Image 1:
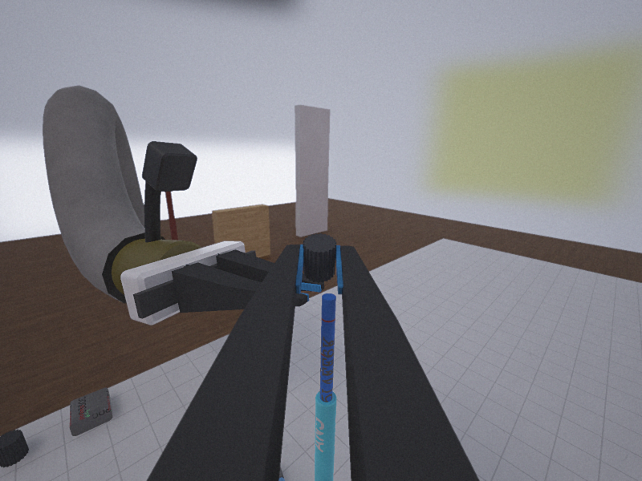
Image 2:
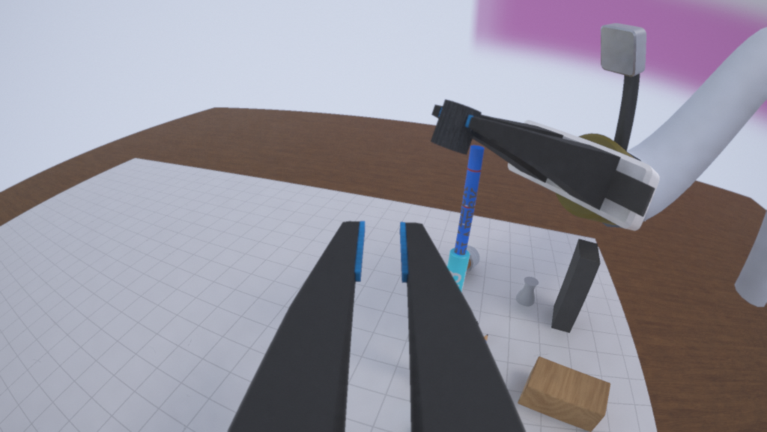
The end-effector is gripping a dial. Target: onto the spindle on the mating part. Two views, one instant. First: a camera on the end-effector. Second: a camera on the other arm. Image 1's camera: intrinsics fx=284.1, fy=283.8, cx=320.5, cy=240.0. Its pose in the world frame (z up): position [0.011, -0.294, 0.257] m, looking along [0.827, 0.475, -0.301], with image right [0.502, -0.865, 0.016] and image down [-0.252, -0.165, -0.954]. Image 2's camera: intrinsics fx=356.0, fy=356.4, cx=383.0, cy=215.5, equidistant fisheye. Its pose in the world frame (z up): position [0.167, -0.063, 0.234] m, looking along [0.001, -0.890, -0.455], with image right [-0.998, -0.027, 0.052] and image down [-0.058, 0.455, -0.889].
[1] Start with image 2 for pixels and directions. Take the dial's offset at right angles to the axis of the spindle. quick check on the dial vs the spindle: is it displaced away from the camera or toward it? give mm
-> toward the camera, 19.6 mm

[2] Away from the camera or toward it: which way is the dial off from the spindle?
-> toward

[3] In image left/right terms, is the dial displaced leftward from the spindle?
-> Yes

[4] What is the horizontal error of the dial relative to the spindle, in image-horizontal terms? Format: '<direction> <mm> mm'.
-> left 13.8 mm

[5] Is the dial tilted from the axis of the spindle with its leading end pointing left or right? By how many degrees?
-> Left, 12.3 degrees

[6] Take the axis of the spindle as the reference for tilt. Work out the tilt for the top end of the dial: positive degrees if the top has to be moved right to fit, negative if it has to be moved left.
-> -12.3°

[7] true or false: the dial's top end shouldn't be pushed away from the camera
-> true

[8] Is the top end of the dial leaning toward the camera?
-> No

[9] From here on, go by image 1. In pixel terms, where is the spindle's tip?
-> [328, 296]

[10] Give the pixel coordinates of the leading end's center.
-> [319, 272]

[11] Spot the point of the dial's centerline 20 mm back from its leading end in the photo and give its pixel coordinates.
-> [319, 243]

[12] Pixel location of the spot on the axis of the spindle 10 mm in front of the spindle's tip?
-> [329, 278]

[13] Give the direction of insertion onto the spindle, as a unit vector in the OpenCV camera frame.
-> [-0.02, 0.95, 0.30]

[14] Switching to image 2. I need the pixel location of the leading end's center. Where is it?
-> [448, 147]

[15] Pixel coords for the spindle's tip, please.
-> [477, 147]

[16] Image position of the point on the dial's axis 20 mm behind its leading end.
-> [463, 107]

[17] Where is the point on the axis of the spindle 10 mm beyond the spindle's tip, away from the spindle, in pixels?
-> [480, 128]

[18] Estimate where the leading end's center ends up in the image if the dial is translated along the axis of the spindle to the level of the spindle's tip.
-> [447, 153]

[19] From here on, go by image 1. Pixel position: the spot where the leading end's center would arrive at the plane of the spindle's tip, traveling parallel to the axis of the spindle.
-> [319, 276]
